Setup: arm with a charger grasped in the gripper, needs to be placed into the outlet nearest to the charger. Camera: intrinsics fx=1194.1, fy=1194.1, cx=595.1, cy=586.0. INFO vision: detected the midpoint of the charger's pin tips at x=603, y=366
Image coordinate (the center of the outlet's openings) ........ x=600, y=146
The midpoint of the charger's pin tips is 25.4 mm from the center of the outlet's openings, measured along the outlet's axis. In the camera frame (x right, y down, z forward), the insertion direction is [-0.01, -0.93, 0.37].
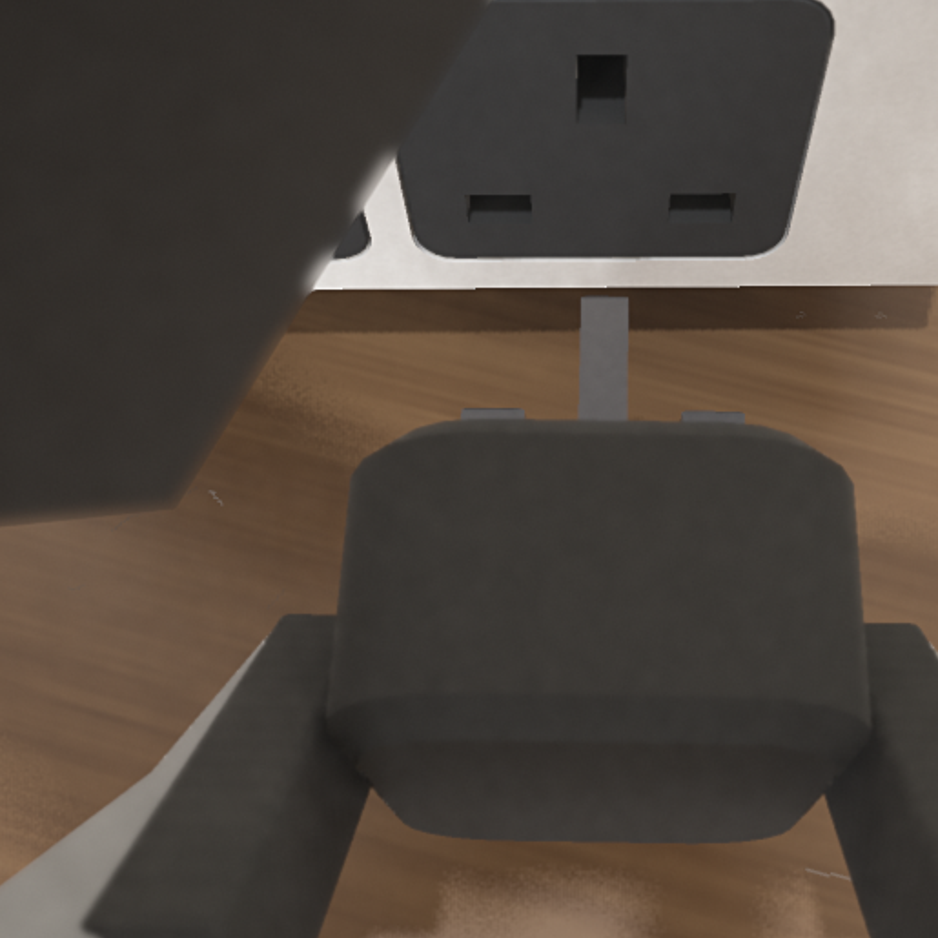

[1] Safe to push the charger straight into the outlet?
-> No. Move the charger 0.9 mm to the near side. Then push it straight in.

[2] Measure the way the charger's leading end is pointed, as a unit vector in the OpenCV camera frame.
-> [0.02, -0.93, 0.37]

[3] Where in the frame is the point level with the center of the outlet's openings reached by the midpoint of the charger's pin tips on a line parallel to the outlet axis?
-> x=600, y=153
